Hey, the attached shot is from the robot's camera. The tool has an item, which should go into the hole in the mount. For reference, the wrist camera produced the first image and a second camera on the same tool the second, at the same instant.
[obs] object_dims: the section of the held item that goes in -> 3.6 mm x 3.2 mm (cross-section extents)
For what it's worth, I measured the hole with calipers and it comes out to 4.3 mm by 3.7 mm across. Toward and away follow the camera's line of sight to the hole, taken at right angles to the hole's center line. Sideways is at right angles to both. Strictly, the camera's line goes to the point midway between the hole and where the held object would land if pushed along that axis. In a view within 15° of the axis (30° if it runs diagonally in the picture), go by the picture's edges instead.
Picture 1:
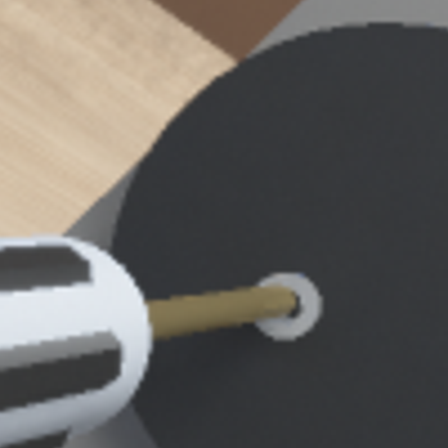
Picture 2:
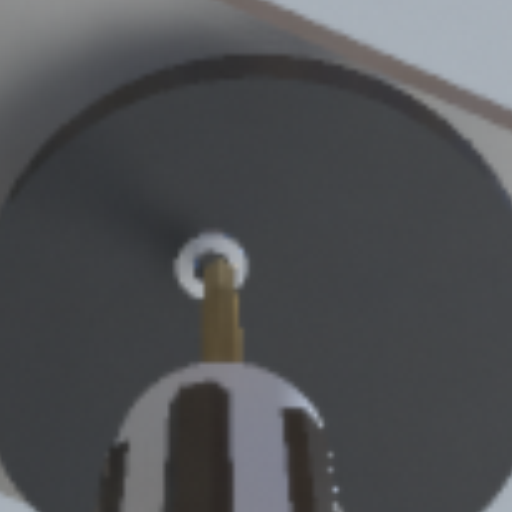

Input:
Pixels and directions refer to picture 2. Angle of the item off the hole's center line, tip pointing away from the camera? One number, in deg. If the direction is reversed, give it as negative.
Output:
7

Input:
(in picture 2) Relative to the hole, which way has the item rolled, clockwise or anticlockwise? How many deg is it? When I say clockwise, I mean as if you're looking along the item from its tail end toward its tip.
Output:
Unclear from this view: somewhere between 29° clockwise and 4° anticlockwise. I'd look again from closer, or from another side.

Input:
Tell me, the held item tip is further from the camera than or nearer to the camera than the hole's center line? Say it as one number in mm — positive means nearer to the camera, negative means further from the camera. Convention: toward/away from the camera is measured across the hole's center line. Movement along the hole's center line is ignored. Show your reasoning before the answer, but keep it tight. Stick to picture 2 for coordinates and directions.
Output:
Picture 2: tip at (220, 275), hole at (211, 267)
Picture 1: tip at (281, 300), hole at (284, 306)
Let g be the gap along the axis, d the offset away from picture 2's camera, and s the offset to the right in picture 2
s ≈ 1.0 mm
In picture 2 it looks 0.7 mm out along the axis: 0.39 g + 0.92 d - 0.01 s = 0.7
In picture 1 it looks 0.0 mm out along the axis: 0.28 g - 0.63 d - 0.72 s = 0.0
Solving: g = 2.2 mm, d = -0.2 mm
So: 0.2

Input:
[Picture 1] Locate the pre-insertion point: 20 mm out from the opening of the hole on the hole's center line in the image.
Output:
(232, 330)

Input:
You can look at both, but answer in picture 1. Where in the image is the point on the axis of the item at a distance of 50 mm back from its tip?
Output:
(67, 334)

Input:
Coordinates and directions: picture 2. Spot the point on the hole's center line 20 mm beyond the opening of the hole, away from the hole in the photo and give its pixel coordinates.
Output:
(206, 349)

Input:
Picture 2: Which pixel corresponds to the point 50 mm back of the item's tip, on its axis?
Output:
(222, 449)

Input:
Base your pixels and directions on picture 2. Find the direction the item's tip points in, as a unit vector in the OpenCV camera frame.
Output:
[0.00, -0.19, 0.98]

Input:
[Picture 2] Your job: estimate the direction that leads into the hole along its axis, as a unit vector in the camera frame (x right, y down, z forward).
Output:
[0.02, -0.30, 0.95]

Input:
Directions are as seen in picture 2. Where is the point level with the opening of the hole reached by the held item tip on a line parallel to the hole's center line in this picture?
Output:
(220, 267)

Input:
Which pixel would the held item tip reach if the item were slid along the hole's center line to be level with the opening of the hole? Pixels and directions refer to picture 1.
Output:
(286, 297)
